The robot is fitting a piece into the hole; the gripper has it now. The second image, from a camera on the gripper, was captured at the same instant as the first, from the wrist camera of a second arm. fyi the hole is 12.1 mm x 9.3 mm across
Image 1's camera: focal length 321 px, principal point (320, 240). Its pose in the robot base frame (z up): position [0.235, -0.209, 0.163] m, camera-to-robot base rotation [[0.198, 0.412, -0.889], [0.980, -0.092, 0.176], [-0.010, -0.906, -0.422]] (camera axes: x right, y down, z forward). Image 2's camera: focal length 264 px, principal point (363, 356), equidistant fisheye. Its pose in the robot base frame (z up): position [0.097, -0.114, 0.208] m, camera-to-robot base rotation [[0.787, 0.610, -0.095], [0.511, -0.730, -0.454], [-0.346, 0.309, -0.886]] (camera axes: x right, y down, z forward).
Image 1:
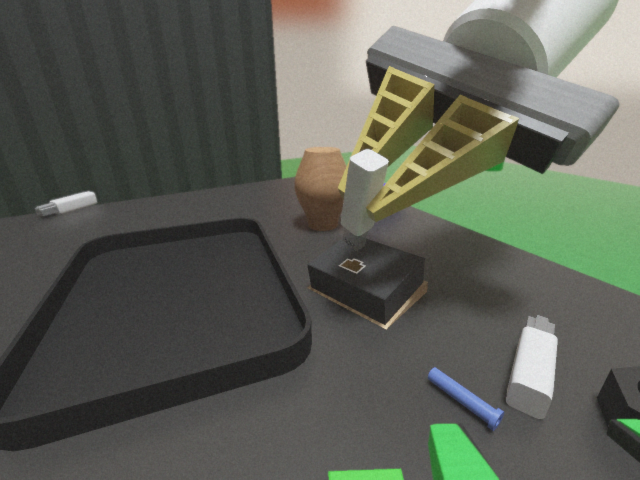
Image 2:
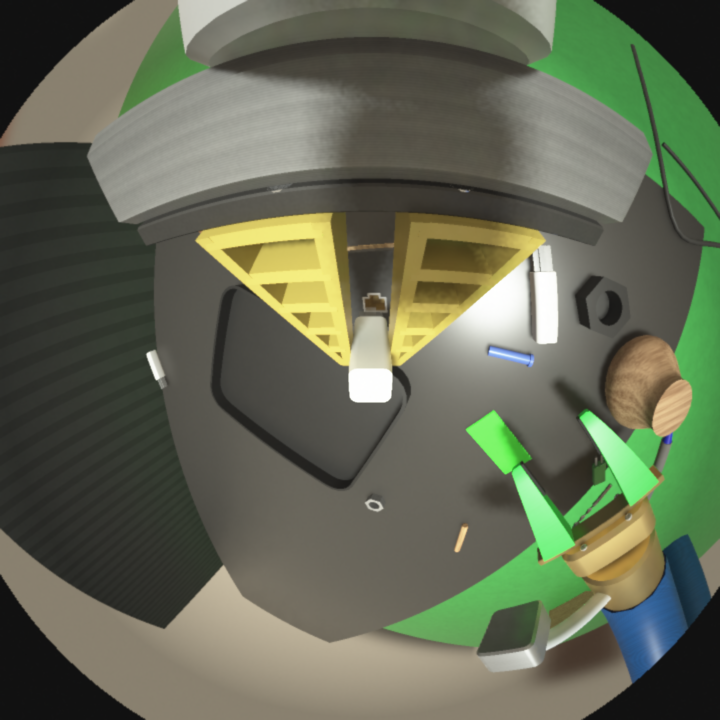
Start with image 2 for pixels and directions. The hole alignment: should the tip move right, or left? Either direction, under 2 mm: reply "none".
left
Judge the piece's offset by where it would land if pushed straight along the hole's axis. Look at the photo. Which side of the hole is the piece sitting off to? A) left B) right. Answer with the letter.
B
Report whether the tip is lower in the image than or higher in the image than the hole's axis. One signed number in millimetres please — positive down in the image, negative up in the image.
1
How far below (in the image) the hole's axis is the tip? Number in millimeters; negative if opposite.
1
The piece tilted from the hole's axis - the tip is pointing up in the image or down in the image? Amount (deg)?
3° up
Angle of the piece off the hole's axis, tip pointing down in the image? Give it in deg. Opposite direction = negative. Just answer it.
-3
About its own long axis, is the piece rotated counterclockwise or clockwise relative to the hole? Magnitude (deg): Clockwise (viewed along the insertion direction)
6° clockwise
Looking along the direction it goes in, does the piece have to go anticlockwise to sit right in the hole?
Yes
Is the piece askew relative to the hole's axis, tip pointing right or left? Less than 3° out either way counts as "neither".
left
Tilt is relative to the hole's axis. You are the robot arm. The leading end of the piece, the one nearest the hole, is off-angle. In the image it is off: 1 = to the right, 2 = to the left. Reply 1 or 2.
2
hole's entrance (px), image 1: (352, 265)
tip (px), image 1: (353, 243)
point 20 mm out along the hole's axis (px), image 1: (349, 238)
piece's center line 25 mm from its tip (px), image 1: (359, 210)
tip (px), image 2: (370, 317)
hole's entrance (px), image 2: (374, 304)
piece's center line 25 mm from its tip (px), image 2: (370, 340)
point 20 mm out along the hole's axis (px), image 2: (363, 316)
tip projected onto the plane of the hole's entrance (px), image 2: (380, 306)
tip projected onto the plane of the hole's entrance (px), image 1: (355, 268)
